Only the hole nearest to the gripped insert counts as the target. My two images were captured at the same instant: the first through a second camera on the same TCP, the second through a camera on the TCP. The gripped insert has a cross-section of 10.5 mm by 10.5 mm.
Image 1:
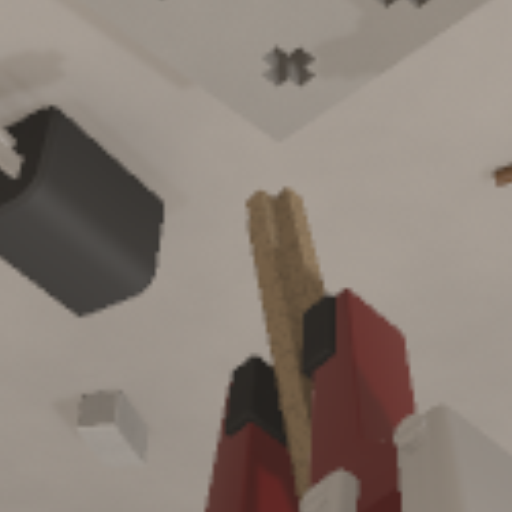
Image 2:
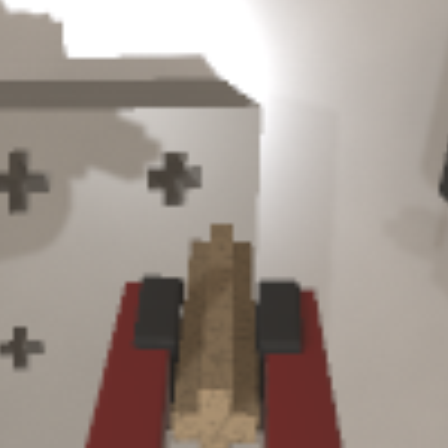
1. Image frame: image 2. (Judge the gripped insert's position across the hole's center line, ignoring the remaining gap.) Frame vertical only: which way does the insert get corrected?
Toward the top
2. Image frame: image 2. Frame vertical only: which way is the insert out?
Toward the bottom
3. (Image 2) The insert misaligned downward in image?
Yes
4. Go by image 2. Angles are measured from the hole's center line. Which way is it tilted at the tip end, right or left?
right
